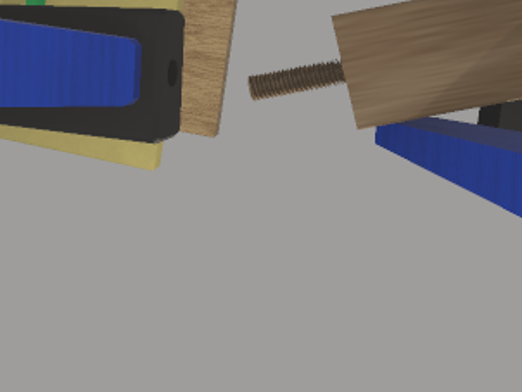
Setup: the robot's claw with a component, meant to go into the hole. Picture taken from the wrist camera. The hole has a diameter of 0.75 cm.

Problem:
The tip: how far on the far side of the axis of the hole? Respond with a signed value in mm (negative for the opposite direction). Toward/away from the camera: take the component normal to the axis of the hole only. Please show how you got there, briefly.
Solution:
Tip at [251, 88], hole at [172, 72]
Gap along the axis ≈ 24.0 mm
Pushed straight in, it lands at [152, 80]
Its miss has a component of 19.4 px to the near side
Scale that way ≈ 1.47 px/mm
Offset = 19.4 / 1.47 = 13.2 mm
Final answer: -13.2
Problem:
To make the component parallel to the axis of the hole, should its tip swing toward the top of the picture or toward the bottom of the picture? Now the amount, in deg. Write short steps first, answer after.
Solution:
Tip at [251, 88]
30 mm back along its center line: [392, 61]
If it were straight, that would be at [396, 100]
The difference has a component of 38.5 px toward the top of the picture
At about 4.86 px/mm, that's 38.5 / 4.86 = 7.9 mm
Its rear end leans asin(7.9 / 30) = 15° that way, so its tip points toward the bottom of the picture
Final answer: up, 15°
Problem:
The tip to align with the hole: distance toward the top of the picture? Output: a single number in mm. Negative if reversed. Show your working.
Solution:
Tip at [251, 88], hole at [172, 72]
Gap along the axis ≈ 24.0 mm
Pushed straight in, it lands at [152, 80]
Its miss has a component of 9.5 px toward the bottom of the picture
Scale that way ≈ 4.0 px/mm
Offset = 9.5 / 4.0 = 2.4 mm
Final answer: 2.4
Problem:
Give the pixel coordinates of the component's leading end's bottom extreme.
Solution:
[253, 101]
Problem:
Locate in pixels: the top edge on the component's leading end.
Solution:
[248, 75]
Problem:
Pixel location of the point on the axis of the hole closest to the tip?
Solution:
[264, 79]
